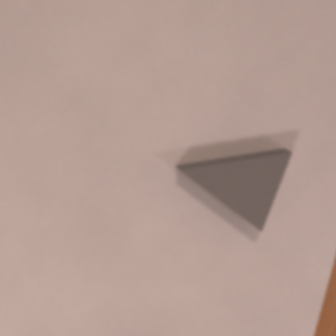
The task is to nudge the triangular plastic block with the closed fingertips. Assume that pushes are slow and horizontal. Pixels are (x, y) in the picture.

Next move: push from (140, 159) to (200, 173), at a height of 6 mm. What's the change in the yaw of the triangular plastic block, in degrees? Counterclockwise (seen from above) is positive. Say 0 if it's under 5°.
0
